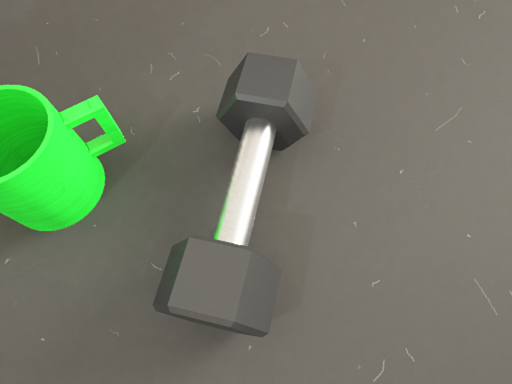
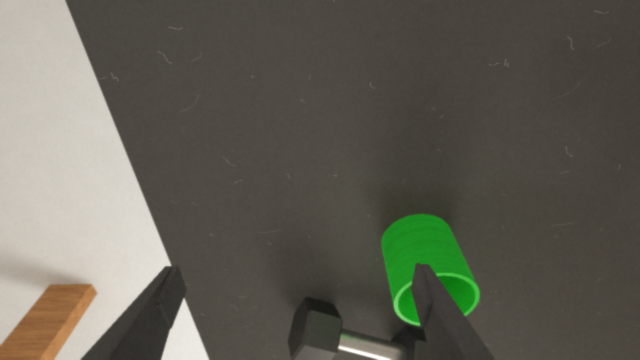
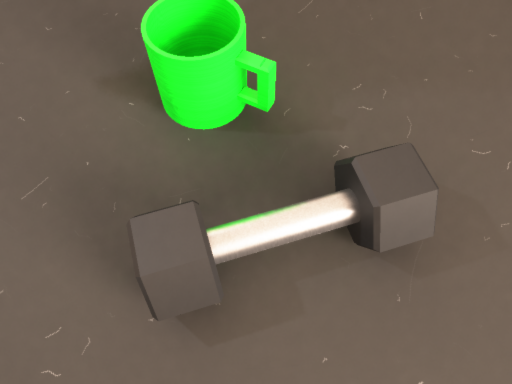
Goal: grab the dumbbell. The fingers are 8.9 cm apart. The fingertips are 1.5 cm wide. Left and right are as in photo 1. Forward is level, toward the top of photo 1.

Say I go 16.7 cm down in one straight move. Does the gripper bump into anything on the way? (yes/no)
no
